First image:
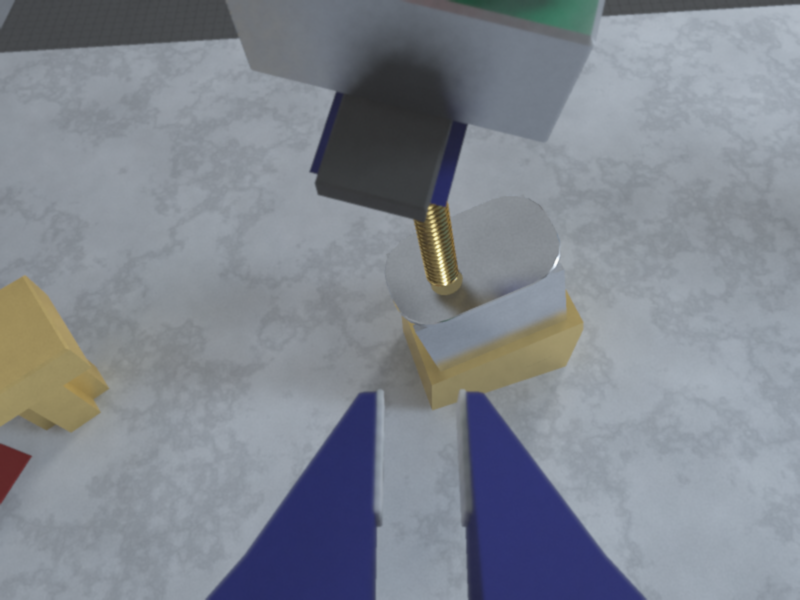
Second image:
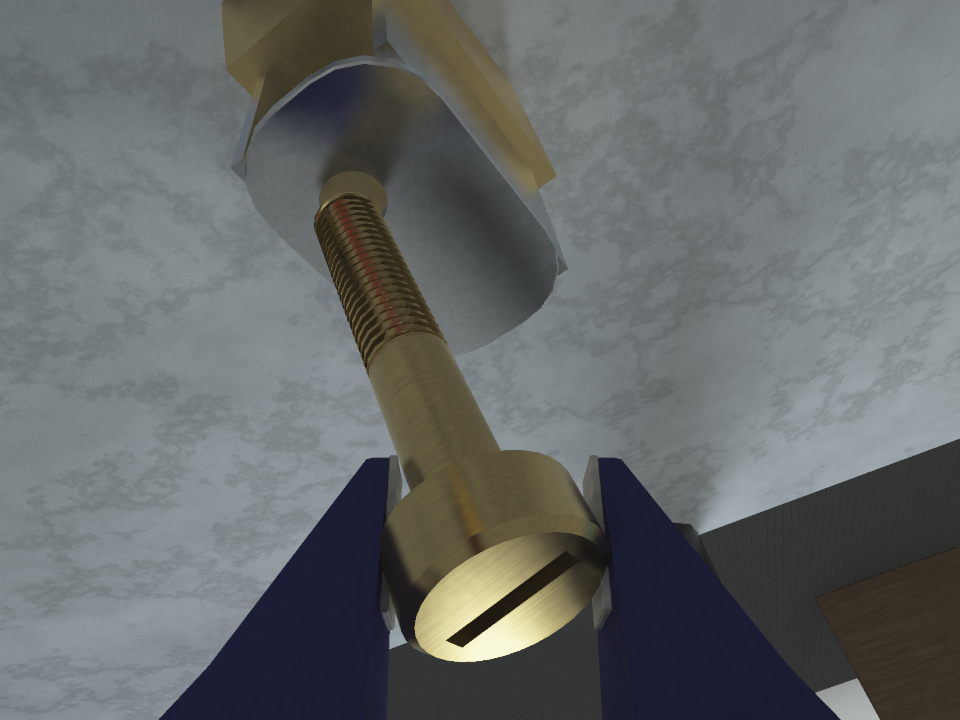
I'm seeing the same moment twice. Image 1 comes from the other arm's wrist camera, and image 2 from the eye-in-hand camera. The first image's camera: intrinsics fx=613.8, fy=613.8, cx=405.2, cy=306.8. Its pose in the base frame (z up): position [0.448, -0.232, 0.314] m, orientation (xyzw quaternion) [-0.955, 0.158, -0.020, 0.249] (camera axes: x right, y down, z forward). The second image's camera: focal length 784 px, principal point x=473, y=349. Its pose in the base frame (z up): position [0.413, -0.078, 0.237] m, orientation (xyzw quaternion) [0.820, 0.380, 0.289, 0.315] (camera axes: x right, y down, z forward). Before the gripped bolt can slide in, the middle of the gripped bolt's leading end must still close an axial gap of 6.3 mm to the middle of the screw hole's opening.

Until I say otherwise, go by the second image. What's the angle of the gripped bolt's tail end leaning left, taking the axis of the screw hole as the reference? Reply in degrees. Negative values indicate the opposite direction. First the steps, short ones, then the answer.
Tip at x=347, y=221
50 mm back along its center line: x=429, y=410
If it were straight, that would be at x=340, y=419
The difference has a component of 89.3 px right
At about 7.98 px/mm, that's 89.3 / 7.98 = 11.2 mm
Its tail end leans asin(11.2 / 50) = 13° that way, so its tip points left
Final answer: -13

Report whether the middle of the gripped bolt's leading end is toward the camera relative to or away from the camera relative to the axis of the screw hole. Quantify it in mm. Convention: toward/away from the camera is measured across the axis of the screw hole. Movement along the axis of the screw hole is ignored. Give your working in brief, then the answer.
The second image: tip at x=347, y=221, screw hole at x=353, y=202
The first image: tip at x=442, y=274, screw hole at x=445, y=279
Let g be the gap along the axis, d the offset away from the second image's camera, and s the offset to the right in the second image
s ≈ -1.0 mm
In the second image it looks 3.3 mm out along the axis: 0.47 g + 0.88 d + 0.01 s = 3.3
In the first image it looks 2.2 mm out along the axis: 0.48 g - 0.6 d + 0.64 s = 2.2
Solving: g = 6.4 mm, d = 0.4 mm
Final answer: Away, 0.4 mm
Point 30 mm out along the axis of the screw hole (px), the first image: x=427, y=237
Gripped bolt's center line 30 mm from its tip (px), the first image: x=431, y=213
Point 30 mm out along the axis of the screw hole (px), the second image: x=351, y=297
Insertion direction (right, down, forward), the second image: [-0.11, -0.62, 0.78]
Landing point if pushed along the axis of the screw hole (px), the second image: x=348, y=204
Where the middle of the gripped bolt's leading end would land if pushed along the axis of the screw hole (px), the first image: x=445, y=282
